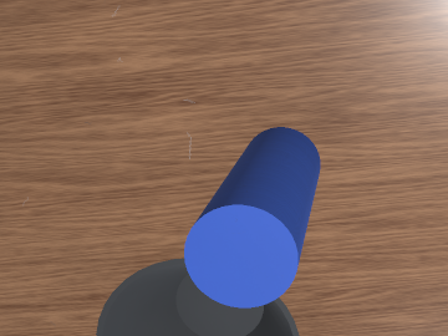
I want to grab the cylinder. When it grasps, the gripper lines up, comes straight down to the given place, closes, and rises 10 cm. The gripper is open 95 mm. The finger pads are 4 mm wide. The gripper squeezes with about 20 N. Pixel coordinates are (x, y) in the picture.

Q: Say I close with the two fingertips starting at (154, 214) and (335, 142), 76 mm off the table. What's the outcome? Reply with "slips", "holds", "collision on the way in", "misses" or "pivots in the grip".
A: slips
